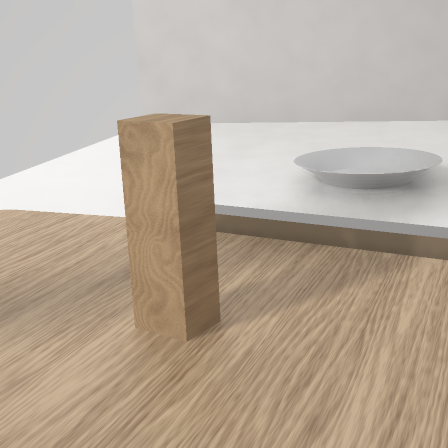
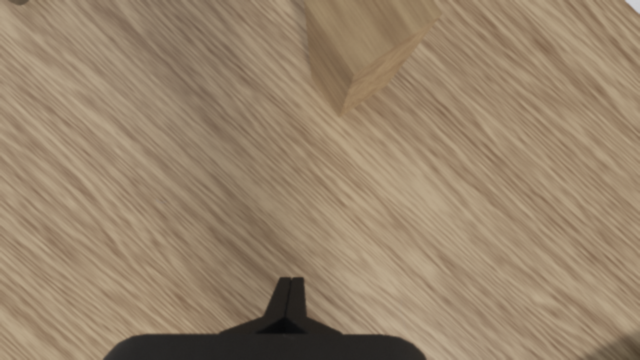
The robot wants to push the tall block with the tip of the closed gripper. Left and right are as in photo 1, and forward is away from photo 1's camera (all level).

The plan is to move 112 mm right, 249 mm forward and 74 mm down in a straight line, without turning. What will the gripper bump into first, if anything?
Nothing
